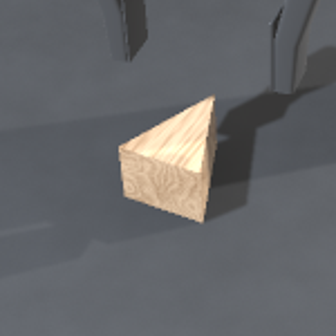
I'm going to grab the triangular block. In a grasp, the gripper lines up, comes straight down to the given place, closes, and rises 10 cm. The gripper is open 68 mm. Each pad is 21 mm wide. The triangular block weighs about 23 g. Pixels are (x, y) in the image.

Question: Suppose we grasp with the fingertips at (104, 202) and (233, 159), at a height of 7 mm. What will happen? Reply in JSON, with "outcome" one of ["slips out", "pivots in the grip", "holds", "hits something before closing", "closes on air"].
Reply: {"outcome": "holds"}
